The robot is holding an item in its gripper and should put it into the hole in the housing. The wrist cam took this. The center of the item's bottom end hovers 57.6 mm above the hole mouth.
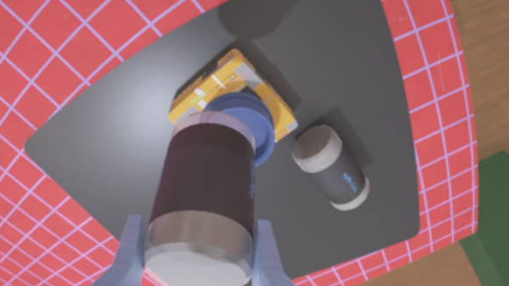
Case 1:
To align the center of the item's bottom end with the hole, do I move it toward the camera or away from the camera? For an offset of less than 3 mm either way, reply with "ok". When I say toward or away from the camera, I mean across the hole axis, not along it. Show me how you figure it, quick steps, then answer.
Leading end at [213, 141], hole at [238, 141]
Gap along the axis ≈ 57.6 mm
Pushed straight in, it lands at [212, 99]
Its miss has a component of 43.8 px toward the camera
Scale that way ≈ 1.29 px/mm
Offset = 43.8 / 1.29 = 34.0 mm
=> Away

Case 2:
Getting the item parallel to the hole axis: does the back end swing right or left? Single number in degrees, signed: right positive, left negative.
6

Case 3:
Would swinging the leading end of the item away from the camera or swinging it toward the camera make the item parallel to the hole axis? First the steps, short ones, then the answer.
If it were straight, the item would be seen about 30° from end-on
It's seen about 42° from end-on
Its back end leans 42 - 30 = 12° away from the camera, so its leading end points toward the camera
=> Away

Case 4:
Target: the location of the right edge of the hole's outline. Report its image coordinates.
[270, 139]

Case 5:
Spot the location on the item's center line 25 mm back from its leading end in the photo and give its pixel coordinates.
[208, 177]

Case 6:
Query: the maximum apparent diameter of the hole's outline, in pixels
64 px

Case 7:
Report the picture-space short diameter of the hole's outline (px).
54 px

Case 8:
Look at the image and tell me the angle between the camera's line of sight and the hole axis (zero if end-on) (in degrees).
30 degrees

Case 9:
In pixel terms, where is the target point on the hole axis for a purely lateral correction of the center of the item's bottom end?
[244, 191]

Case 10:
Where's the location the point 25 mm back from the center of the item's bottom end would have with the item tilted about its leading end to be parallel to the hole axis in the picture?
[213, 169]
